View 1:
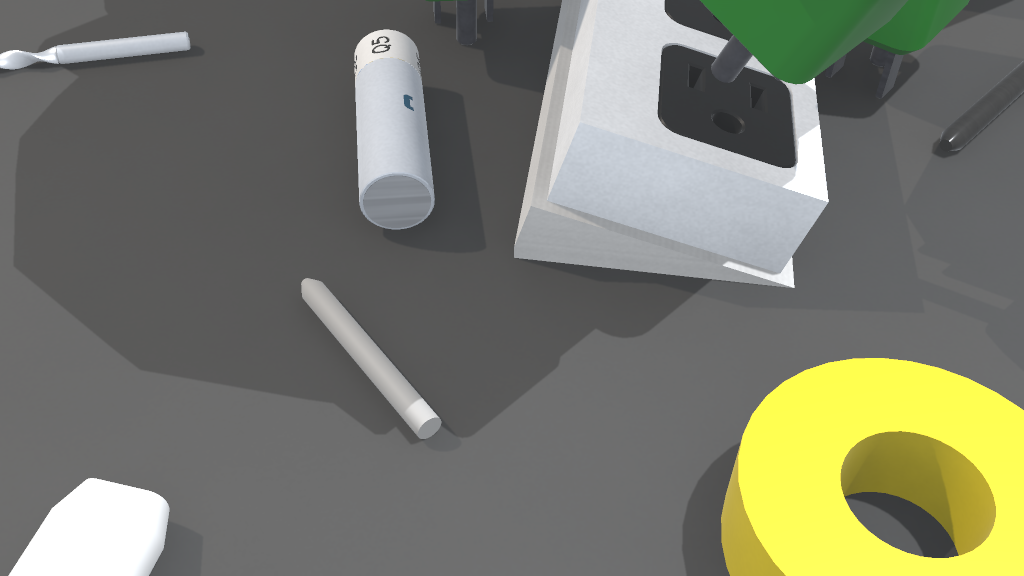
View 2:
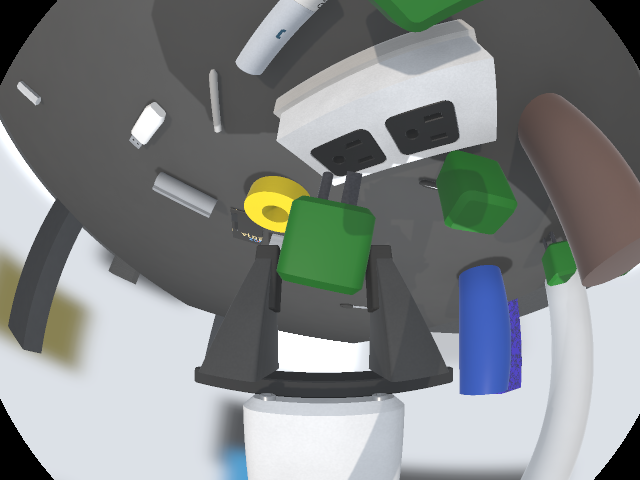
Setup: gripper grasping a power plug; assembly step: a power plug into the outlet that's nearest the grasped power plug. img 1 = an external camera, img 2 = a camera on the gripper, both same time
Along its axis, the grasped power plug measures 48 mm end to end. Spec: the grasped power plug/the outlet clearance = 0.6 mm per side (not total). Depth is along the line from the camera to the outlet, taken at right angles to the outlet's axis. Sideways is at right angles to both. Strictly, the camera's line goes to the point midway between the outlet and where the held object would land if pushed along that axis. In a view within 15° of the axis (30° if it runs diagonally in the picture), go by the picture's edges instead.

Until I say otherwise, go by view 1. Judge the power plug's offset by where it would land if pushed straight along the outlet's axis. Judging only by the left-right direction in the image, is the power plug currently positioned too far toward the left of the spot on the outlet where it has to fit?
Yes
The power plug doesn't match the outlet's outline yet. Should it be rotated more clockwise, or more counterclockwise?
It should be rotated more counterclockwise.
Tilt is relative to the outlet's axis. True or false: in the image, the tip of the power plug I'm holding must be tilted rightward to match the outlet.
True
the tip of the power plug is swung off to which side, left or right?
left
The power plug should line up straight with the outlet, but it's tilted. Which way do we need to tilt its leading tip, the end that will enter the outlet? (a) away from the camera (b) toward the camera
b
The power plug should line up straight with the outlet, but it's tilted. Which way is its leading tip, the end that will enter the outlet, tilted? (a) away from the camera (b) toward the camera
a
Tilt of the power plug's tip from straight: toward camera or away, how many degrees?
Away, 15.2°
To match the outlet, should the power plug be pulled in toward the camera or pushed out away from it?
Pushed out
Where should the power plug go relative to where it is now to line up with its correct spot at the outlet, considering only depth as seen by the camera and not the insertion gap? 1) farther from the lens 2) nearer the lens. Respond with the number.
1
